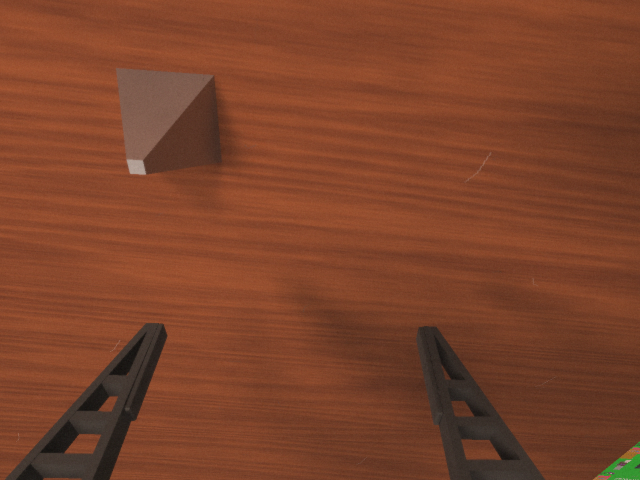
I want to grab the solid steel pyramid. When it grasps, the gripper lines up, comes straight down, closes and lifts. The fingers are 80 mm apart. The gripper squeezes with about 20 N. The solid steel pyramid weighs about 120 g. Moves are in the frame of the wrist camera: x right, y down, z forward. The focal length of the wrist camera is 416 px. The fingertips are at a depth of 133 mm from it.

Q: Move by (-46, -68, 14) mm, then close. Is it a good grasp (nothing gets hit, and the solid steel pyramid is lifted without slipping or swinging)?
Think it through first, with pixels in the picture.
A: Open fingertips: (50, 127) and (277, 129)
Their height above the table: 9 mm
Way in: clear.
The fingers overlap it by 28 mm from their tips.
Width at the pads: 26 mm
Once gripped, the pads press on it about 20° from head-on.
Weight: about 120 g
Center of mass: (163, 130), 0 mm horizontally from the middle of where it's gripped
The pads can hold that.
Answer: Yes.

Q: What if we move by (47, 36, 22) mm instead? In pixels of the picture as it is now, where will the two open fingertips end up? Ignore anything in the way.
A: (314, 412) and (530, 415)

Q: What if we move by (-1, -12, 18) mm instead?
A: (182, 286) and (403, 289)

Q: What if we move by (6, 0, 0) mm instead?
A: (186, 329) and (437, 332)

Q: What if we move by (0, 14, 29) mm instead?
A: (193, 350) and (399, 352)

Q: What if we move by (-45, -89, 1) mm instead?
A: (25, 50) and (274, 52)

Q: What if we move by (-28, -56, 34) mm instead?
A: (126, 171) and (326, 173)
